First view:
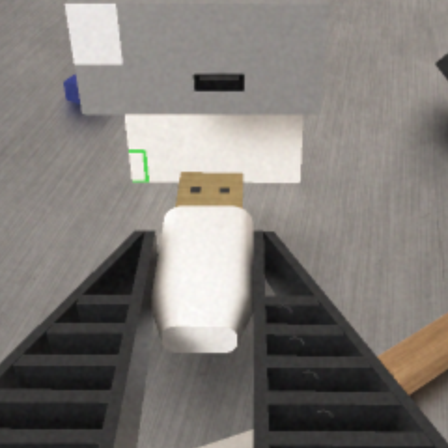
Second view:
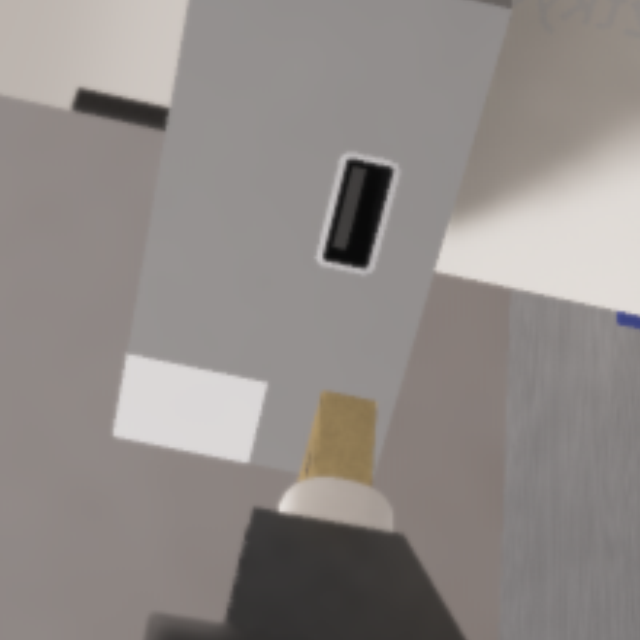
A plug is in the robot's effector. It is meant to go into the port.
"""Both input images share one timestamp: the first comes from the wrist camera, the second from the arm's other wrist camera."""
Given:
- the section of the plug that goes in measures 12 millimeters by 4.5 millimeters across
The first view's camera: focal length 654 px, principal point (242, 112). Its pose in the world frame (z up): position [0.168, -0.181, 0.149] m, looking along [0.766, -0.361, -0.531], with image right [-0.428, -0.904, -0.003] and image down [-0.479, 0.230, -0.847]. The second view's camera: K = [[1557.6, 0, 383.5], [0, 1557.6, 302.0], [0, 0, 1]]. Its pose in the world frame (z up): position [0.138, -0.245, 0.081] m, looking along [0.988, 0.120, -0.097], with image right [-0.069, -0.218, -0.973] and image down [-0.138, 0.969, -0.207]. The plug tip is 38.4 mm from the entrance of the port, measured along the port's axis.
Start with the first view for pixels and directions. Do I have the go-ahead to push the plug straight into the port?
Yes. It's lined up and straight, so slide it straight in.
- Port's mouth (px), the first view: (219, 82)
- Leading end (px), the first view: (212, 180)
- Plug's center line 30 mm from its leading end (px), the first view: (202, 301)
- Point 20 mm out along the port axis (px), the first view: (215, 128)
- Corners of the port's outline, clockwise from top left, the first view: (193, 73), (244, 73), (244, 91), (194, 91)
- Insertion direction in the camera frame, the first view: [0.01, -0.53, 0.85]
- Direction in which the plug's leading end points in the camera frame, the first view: [0.01, -0.53, 0.85]
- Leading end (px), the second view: (334, 451)
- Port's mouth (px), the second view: (357, 214)
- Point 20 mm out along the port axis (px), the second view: (346, 325)
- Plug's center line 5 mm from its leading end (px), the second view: (330, 492)
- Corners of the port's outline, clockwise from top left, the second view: (347, 156), (394, 167), (367, 269), (321, 260)
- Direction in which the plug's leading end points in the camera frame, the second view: [0.03, -0.55, 0.84]
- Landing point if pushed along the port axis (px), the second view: (357, 213)
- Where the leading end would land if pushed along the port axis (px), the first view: (219, 82)
